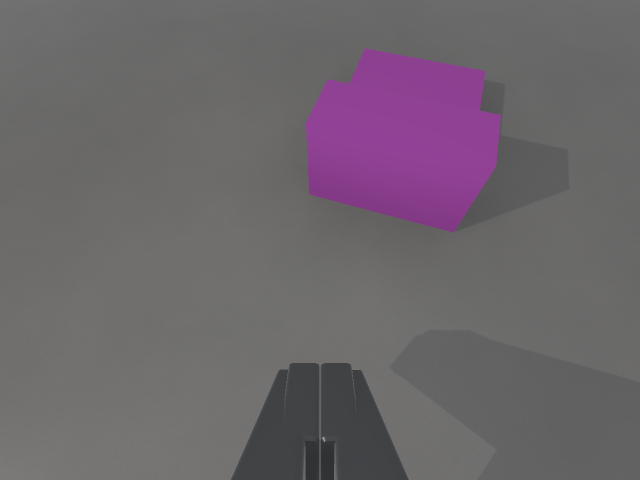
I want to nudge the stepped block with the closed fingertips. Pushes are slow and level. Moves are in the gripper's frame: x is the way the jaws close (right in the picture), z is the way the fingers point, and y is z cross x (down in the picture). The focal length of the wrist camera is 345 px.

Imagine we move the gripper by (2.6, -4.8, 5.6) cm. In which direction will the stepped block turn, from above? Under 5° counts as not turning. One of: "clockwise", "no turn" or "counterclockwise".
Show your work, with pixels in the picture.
The push goes from (320, 384) to (397, 147).
In the picture, it goes mostly up.
The center of mass is at (401, 134). Projected to the push's height, it's at (408, 106).
The push's line passes through the center of mass.
Pushing up, through the center of mass, slides it with almost no turn.
Answer: no turn

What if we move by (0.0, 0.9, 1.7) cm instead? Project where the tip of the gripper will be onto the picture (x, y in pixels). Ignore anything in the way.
(320, 365)

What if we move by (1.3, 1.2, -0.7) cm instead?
(381, 450)
